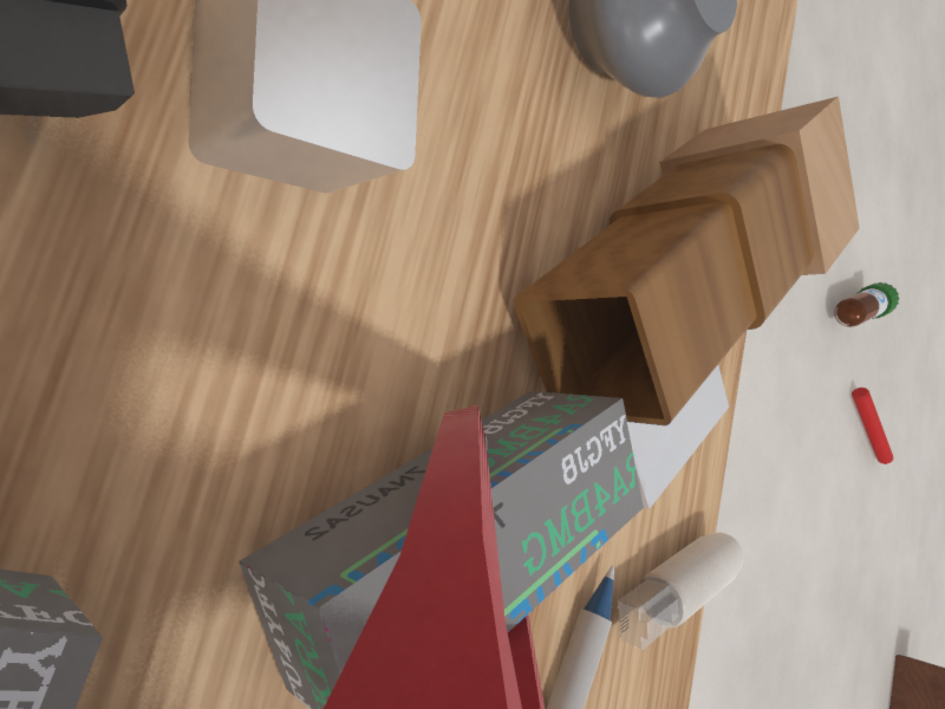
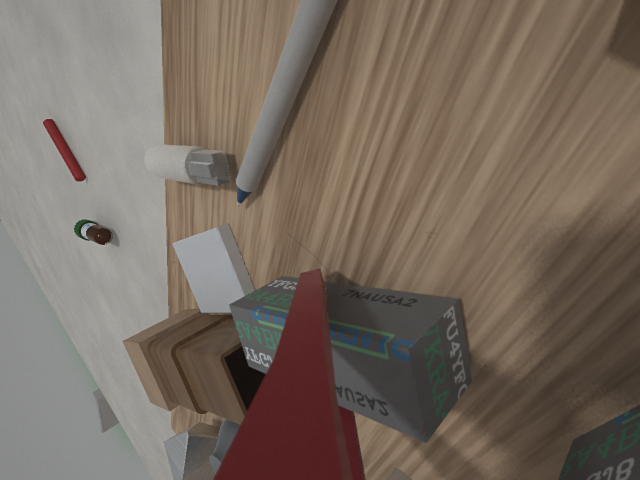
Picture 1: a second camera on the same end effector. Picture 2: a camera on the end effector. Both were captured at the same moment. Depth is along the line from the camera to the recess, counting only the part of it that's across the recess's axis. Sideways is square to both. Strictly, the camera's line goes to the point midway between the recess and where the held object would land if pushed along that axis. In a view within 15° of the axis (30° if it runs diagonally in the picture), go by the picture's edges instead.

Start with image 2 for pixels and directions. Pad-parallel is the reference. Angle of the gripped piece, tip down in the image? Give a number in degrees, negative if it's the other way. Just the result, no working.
0

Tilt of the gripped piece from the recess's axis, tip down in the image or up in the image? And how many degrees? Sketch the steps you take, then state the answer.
Tip at (265, 319)
50 mm back along its center line: (370, 347)
If it were straight, that would be at (361, 318)
The difference has a component of 27.8 px down in the image
At about 3.63 px/mm, that's 27.8 / 3.63 = 7.7 mm
Its rear end leans asin(7.7 / 50) = 9° that way, so its tip points up in the image
Answer: Up, 9°

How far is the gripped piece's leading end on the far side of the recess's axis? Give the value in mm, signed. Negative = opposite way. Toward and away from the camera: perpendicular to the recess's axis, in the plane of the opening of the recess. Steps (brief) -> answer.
Image 2: tip at (265, 319), recess at (268, 370)
Image 1: tip at (585, 446), recess at (588, 358)
Let g be the gap along the axis, d the offset away from image 2's camera, and s the offset downward in image 2
s ≈ -18.6 mm
In image 2 it looks -4.5 mm out along the axis: 0.55 g + 0.83 d + 0.09 s = -4.5
In image 1 it looks 13.3 mm across the axis (down is positive): -0.93 d - 0.37 s = 13.3
Solving: g = 5.3 mm, d = -6.9 mm
Answer: -6.9

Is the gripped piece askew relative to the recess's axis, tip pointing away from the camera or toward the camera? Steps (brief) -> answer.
Tip at (265, 319)
50 mm back along its center line: (370, 347)
If it were straight, that would be at (361, 318)
The difference has a component of 12.9 px away from the camera
At about 2.48 px/mm, that's 12.9 / 2.48 = 5.2 mm
Its rear end leans asin(5.2 / 50) = 6° that way, so its tip points toward the camera
Answer: Toward

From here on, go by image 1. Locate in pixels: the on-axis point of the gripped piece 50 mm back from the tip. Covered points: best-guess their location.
(414, 571)

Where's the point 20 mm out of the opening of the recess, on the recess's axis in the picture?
(532, 412)

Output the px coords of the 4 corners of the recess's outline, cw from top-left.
(517, 302), (626, 296), (664, 419), (558, 409)

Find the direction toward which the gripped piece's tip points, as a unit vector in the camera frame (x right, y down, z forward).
[0.69, -0.34, 0.64]

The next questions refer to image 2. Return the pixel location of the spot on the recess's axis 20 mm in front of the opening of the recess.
(299, 376)

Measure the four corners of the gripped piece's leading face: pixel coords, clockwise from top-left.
(228, 304), (281, 276), (297, 332), (248, 366)

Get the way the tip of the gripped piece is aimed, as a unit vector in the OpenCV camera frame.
[-0.70, -0.01, 0.72]

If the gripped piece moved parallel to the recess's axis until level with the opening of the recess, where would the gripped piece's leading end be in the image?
(258, 319)

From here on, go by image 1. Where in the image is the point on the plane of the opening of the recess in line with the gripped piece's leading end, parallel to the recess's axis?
(597, 432)

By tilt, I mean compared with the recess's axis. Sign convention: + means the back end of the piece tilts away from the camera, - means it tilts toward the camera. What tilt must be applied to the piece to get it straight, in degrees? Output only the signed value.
+7

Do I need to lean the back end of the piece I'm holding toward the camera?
No.
